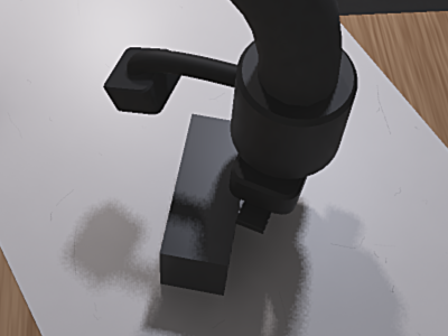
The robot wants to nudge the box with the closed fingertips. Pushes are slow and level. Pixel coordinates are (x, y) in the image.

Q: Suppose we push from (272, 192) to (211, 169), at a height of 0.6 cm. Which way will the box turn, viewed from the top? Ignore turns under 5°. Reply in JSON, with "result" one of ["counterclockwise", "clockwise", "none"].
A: {"result": "counterclockwise"}

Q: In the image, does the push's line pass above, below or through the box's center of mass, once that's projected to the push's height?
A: Above it

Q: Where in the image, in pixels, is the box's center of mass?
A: (207, 202)

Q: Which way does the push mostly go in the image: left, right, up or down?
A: left
